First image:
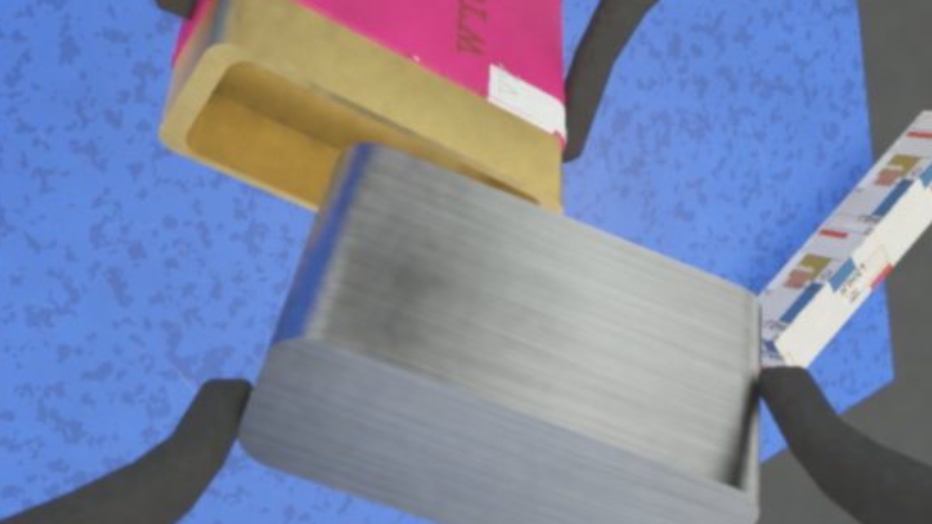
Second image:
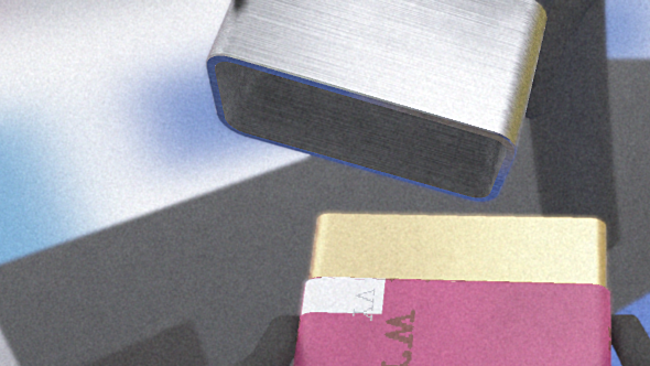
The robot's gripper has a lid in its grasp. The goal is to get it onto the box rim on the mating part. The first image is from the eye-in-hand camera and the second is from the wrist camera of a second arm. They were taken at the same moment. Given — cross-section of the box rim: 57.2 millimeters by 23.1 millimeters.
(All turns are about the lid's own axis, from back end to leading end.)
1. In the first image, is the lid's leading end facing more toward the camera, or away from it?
Away
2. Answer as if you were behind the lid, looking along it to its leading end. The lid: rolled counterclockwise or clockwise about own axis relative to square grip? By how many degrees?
Clockwise, 22 degrees
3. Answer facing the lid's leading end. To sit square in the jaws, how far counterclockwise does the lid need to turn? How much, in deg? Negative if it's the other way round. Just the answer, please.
-22
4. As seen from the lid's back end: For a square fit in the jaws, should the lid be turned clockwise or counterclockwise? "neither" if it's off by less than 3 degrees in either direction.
Counterclockwise
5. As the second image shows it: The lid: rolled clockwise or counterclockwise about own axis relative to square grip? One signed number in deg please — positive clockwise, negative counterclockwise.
-22
